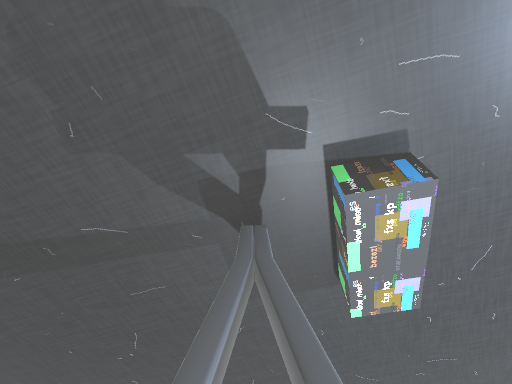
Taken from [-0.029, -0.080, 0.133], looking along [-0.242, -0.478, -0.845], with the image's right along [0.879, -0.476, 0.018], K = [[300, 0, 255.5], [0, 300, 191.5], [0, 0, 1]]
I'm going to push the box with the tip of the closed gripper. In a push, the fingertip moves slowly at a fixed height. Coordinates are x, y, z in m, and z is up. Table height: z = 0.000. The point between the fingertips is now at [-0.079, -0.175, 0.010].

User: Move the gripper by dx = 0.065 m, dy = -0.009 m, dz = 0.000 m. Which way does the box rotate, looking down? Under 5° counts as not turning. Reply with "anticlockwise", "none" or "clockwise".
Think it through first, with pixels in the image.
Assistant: The push goes from [253, 237] to [375, 200].
In the image, it goes mostly right.
The center of mass is at [378, 241]. Projected to the push's height, it's at [375, 237].
The push's line passes above the center of mass.
Pushing right, above the center of mass, turns it clockwise.
Answer: clockwise

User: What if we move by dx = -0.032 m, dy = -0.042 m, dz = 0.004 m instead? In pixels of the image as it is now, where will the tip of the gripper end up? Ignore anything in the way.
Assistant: [241, 306]

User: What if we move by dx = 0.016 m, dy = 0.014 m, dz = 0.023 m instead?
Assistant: [270, 238]

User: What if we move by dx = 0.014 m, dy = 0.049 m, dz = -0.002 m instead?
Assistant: [229, 152]

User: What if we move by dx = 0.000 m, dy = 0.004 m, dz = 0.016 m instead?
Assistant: [250, 254]
